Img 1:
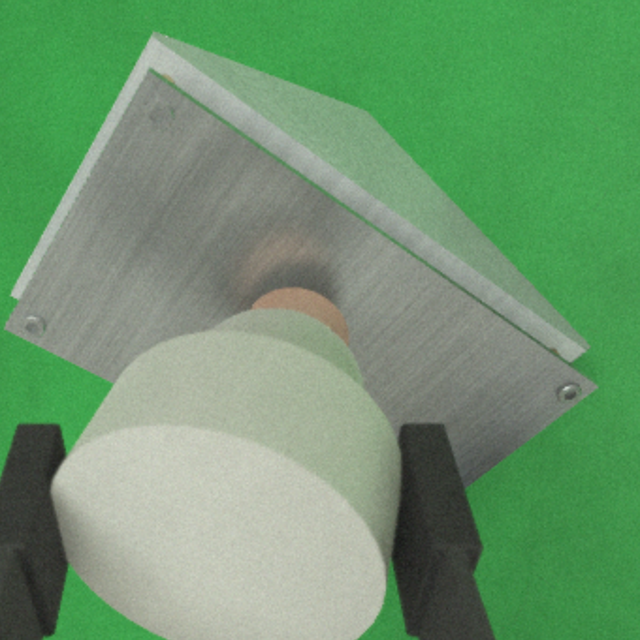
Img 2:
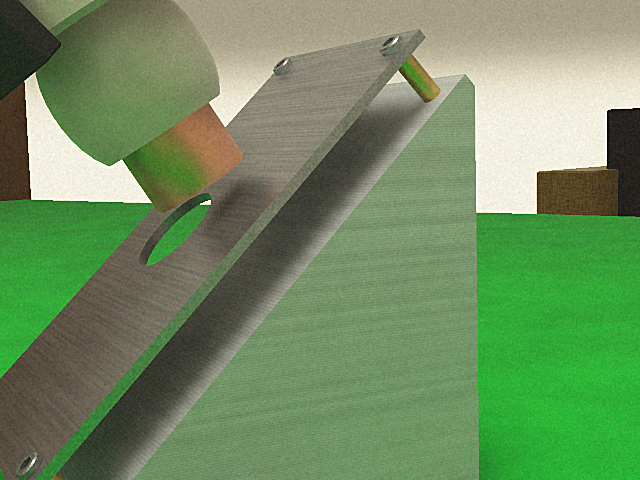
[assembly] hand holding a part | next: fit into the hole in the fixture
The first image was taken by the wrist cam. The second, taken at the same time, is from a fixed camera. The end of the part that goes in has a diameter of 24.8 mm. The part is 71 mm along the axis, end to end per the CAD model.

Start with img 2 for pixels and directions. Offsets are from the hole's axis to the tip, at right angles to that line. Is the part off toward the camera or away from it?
toward

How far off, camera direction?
11 mm too close to the camera.

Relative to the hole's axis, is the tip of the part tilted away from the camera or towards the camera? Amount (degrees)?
Towards, 11°

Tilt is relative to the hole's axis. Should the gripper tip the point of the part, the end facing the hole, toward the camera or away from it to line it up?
Away from it

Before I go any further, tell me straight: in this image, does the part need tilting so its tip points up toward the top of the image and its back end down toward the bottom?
Yes

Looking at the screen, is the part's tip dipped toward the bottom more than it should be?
Yes
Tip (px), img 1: (297, 332)
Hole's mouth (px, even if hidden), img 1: (294, 372)
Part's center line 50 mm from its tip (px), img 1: (242, 475)
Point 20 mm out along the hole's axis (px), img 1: (300, 423)
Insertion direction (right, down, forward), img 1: [0.00, -0.69, 0.73]
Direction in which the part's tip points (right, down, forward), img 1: [0.27, -0.65, 0.71]
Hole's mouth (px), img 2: (174, 229)
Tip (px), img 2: (202, 185)
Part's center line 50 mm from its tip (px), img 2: (81, 6)
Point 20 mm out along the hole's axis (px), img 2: (118, 175)
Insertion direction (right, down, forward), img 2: [0.64, 0.66, 0.39]
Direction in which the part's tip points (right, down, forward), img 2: [0.54, 0.82, 0.20]
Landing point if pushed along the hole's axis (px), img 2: (219, 202)
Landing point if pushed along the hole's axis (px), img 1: (295, 318)

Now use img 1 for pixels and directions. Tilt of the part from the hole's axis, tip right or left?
Right

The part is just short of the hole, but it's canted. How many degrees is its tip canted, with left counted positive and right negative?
-15°
